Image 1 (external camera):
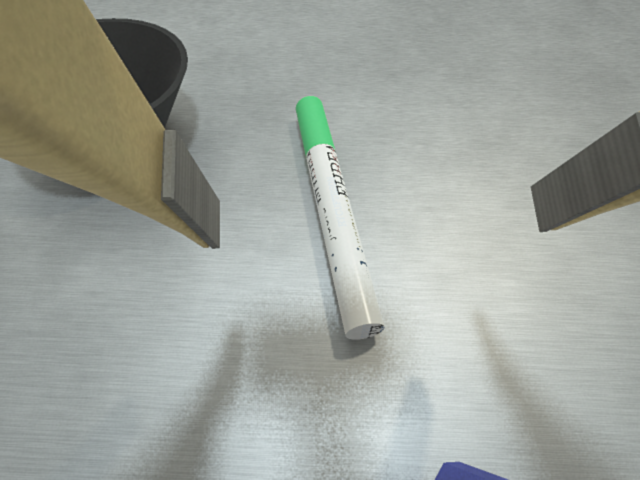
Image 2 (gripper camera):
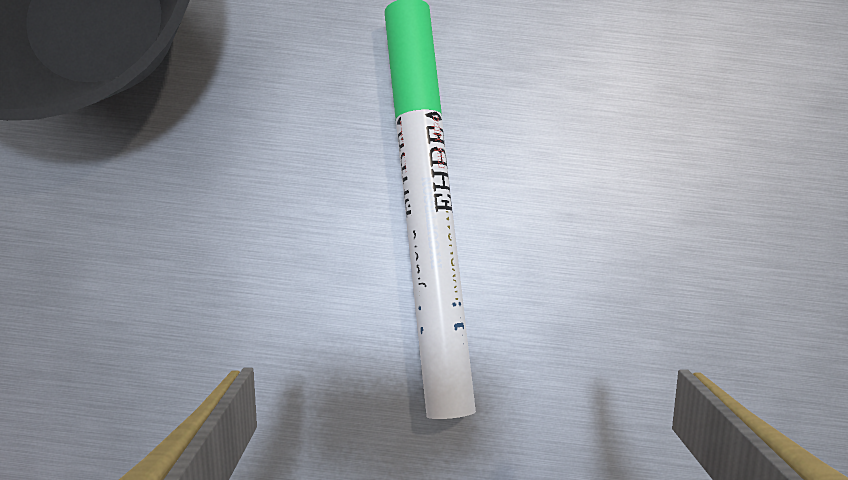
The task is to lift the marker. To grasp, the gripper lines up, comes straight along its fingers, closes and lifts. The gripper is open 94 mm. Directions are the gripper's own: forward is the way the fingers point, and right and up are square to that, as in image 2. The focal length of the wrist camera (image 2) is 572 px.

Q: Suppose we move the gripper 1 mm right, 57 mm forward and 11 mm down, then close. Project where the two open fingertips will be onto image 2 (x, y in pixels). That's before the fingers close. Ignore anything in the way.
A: (310, 345) and (598, 347)

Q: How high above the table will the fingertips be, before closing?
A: 9 mm

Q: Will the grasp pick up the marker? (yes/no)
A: yes

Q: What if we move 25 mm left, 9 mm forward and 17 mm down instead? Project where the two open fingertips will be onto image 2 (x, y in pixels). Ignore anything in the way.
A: (168, 443) and (551, 445)

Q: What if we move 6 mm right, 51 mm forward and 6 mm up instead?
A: (321, 301) and (624, 302)

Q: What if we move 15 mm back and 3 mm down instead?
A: (233, 448) and (705, 450)

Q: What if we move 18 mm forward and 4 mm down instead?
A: (276, 378) and (643, 380)

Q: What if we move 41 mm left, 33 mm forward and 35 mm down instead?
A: (153, 452) and (474, 453)
